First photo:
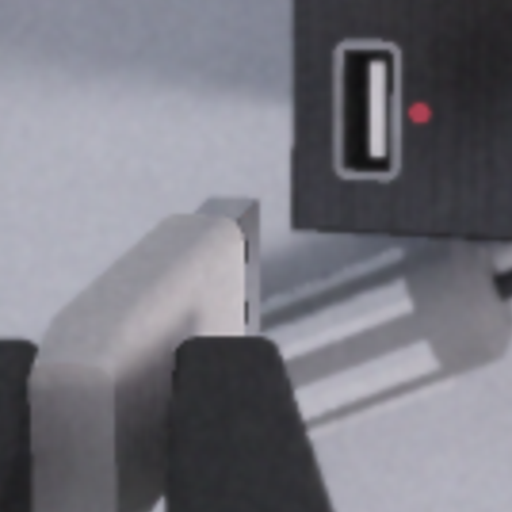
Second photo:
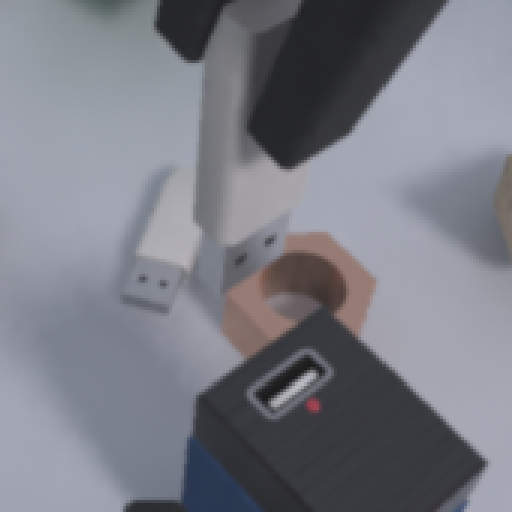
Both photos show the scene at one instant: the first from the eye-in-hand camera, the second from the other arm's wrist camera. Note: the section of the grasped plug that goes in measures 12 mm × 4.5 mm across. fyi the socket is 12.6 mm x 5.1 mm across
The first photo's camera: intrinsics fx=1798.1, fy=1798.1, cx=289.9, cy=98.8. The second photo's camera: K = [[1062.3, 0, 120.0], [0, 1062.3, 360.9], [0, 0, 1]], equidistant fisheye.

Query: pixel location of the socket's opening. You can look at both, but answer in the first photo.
(367, 110)

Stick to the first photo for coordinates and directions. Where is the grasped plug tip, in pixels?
(234, 263)

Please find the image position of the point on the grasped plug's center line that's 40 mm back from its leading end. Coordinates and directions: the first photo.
(96, 421)

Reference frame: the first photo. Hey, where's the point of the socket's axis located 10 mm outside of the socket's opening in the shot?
(350, 128)

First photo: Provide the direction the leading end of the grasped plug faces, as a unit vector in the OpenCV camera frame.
[0.20, -0.17, 0.97]

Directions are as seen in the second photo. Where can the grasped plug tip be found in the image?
(240, 265)

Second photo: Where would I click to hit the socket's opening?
(290, 383)

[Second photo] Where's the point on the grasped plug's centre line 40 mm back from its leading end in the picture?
(270, 39)

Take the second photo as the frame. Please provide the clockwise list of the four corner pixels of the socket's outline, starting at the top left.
(250, 393), (307, 352), (329, 373), (272, 415)

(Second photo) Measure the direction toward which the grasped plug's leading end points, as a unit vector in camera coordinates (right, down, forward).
[0.01, 0.54, 0.84]

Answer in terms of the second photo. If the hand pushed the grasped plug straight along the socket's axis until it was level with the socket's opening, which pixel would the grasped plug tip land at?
(223, 383)

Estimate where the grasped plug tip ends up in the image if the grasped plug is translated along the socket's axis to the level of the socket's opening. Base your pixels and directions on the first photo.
(302, 188)

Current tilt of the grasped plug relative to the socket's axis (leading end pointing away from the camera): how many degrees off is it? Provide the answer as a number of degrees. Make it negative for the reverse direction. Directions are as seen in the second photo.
0

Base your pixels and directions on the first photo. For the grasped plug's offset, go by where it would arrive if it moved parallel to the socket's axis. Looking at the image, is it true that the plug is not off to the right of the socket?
Yes

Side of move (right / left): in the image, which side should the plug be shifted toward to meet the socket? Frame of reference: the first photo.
Right

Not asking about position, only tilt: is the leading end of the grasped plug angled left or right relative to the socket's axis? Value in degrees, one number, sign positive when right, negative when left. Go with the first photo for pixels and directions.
0

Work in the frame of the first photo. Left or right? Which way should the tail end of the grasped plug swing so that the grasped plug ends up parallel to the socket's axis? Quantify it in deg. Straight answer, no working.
0 degrees
